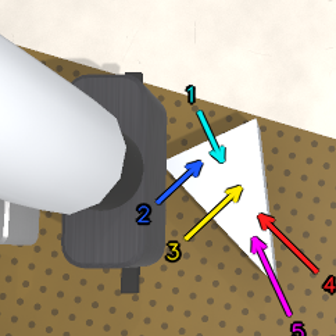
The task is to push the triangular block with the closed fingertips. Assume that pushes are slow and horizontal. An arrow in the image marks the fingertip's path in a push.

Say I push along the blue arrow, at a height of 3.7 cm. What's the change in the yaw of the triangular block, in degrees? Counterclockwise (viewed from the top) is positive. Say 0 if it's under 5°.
-28
